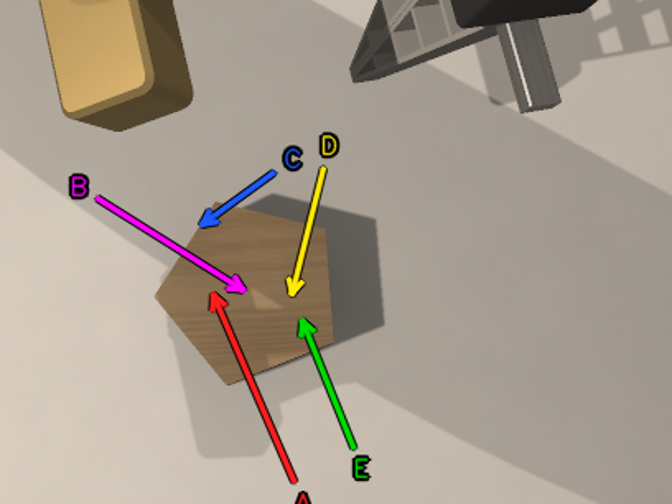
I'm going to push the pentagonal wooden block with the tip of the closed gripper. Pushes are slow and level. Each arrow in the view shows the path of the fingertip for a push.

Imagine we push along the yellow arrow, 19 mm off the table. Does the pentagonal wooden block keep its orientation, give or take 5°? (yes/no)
no
